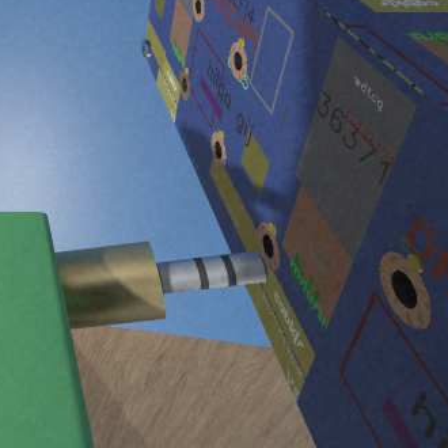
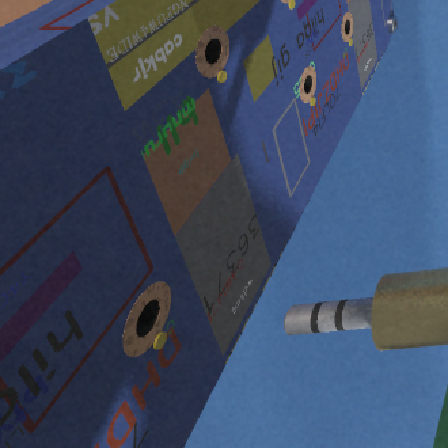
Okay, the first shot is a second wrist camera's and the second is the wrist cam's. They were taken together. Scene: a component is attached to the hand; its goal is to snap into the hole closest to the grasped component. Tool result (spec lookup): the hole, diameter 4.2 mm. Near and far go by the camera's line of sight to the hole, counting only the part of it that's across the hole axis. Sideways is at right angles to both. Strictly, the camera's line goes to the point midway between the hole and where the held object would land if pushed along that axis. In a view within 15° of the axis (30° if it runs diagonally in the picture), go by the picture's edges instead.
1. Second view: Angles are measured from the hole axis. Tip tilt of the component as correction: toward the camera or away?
As correction, the tip should be tilted 9° toward the camera.

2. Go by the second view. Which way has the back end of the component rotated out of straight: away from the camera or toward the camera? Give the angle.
Toward the camera, 9°

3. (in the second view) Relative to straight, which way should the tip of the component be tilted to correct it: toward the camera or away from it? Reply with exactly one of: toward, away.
toward

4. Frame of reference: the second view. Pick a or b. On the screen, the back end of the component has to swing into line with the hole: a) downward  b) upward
a

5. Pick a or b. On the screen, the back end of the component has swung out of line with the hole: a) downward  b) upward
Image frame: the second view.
b

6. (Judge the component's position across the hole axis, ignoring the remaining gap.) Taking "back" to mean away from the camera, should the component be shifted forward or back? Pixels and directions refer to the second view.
forward

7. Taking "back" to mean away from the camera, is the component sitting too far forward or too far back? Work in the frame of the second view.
too far back
